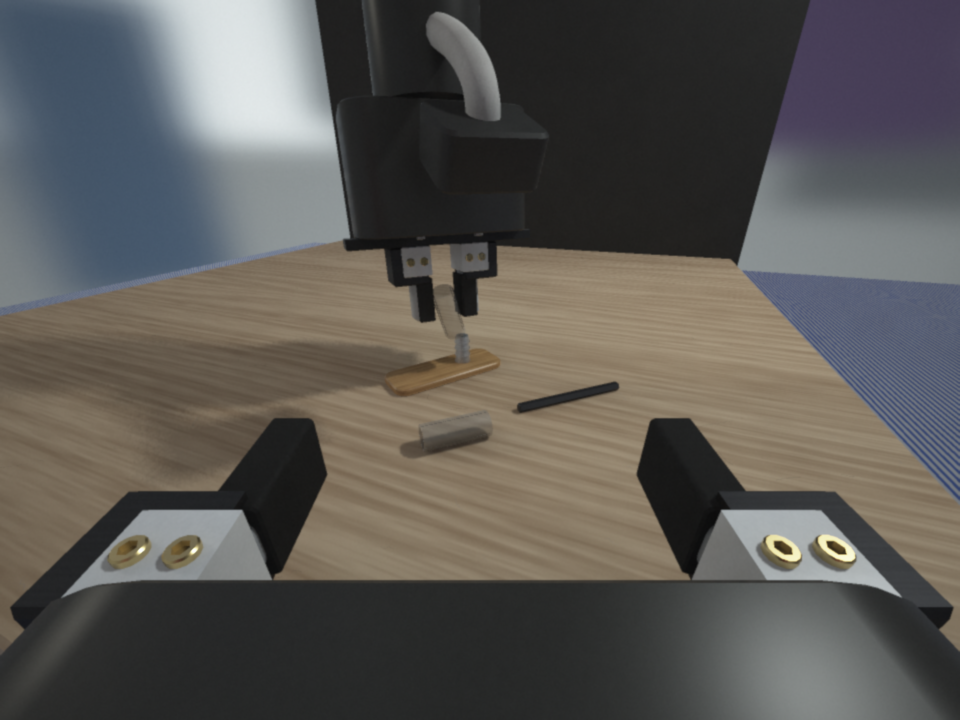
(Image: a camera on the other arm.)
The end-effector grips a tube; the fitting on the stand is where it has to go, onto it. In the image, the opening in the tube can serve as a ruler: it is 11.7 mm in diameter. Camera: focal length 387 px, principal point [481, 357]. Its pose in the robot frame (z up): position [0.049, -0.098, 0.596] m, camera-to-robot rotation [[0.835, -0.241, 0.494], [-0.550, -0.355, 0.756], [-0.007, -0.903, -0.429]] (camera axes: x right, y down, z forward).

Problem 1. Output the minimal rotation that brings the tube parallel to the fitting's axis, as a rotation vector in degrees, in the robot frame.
[-14, 21, 0]
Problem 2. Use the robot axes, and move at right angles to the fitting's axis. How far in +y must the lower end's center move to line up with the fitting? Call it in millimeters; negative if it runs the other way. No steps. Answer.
4.6
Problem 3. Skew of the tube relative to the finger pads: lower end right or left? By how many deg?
18° right
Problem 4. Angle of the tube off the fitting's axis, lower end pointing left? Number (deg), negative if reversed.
-12
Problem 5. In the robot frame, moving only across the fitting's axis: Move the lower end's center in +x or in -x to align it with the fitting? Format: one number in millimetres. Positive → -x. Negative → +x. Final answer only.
-7.9
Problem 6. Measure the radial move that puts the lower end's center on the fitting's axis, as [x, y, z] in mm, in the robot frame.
[7.9, 4.6, 0.0]
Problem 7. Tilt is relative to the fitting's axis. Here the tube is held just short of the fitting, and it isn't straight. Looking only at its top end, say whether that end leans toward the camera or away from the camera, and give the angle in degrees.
Toward the camera, 23°
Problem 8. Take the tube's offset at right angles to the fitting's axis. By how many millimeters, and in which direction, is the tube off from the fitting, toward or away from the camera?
7.9 mm toward the camera
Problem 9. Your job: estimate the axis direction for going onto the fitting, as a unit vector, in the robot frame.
[0.00, 0.00, -1.00]
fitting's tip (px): [461, 335]
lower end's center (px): [455, 332]
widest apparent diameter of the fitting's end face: 12 px
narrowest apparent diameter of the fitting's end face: 5 px
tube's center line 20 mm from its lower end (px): [448, 311]
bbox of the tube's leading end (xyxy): [445, 325, 465, 339]
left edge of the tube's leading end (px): [445, 334]
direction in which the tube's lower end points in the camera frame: [0.18, 0.65, 0.74]
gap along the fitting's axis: 5.5 mm
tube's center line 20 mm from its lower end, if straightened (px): [454, 304]
